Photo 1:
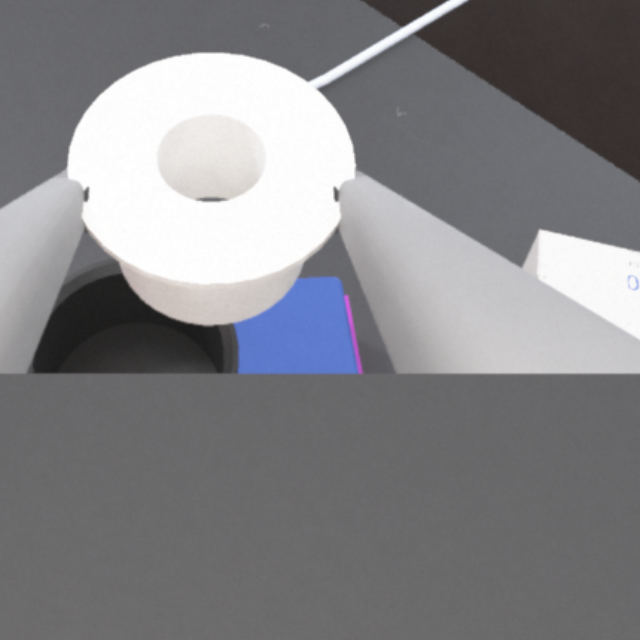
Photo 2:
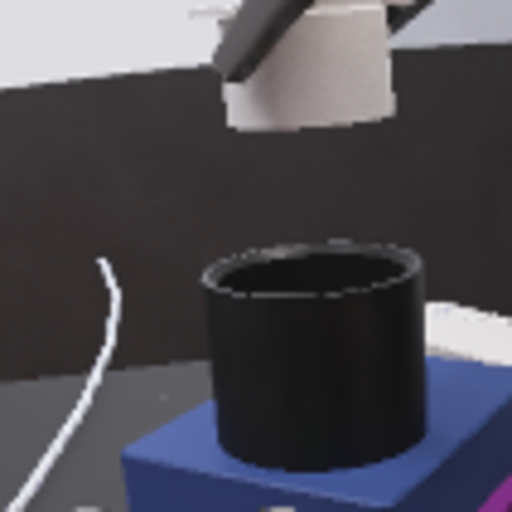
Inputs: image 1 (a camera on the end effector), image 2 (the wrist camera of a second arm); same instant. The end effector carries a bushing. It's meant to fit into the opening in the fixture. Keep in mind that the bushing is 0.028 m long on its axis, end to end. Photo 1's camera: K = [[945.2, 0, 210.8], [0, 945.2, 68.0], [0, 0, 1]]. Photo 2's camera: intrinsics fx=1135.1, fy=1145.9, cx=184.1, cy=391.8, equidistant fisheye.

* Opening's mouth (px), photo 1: (128, 352)
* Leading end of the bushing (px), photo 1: (211, 238)
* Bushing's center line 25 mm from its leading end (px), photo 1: (211, 166)
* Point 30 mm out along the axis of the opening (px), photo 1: (118, 285)
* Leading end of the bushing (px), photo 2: (311, 117)
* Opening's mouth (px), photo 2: (311, 267)
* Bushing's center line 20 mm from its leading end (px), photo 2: (303, 33)
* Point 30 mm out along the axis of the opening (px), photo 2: (301, 135)
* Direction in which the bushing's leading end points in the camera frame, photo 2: [0.10, 0.94, 0.33]
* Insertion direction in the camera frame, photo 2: [0.10, 0.94, 0.33]
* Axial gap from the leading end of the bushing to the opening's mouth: 31 mm
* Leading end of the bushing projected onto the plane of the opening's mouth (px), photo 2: (320, 246)
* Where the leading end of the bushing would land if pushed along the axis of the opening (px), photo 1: (211, 311)

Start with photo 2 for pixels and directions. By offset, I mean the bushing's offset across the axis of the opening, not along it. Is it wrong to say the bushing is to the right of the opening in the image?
No

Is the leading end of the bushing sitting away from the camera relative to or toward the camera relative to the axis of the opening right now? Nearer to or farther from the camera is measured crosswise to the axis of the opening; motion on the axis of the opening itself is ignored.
Away

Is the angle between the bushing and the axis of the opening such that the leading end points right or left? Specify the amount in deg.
0 degrees

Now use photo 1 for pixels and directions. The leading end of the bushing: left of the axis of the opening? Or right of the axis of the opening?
Right

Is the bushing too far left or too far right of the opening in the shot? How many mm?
Right, 20 mm
